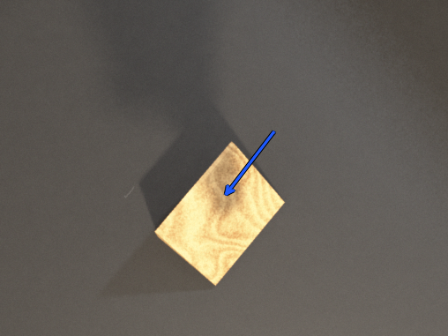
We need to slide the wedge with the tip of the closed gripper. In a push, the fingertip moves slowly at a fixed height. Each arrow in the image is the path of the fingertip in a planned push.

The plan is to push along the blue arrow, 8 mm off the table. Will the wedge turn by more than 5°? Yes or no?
No

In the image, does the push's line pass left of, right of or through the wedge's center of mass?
Through it

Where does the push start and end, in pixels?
From (273, 132) to (226, 193)
